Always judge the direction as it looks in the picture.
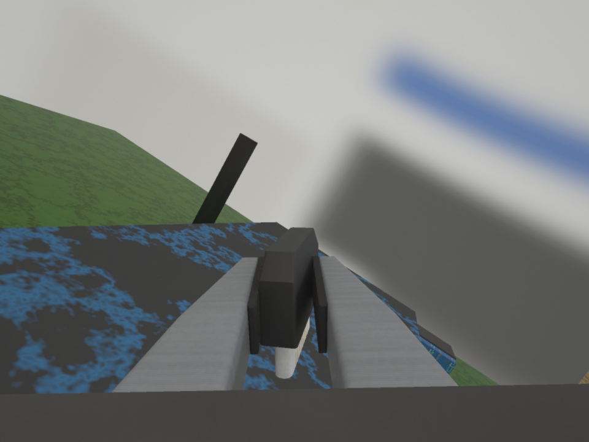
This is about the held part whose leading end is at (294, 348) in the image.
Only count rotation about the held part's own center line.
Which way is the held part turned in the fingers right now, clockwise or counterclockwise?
clockwise
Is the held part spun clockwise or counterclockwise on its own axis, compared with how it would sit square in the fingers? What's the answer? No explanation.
clockwise
